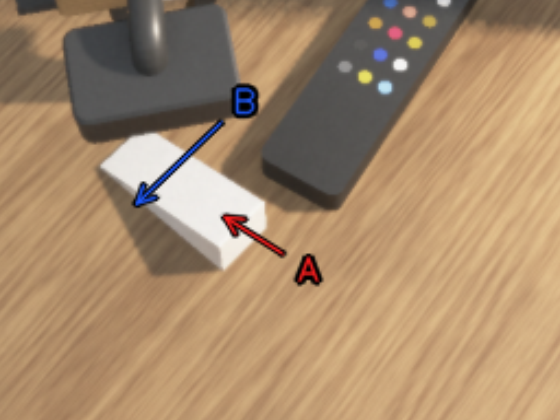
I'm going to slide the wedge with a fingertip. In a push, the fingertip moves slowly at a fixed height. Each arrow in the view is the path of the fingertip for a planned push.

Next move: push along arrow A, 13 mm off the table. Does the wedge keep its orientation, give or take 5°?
Yes.
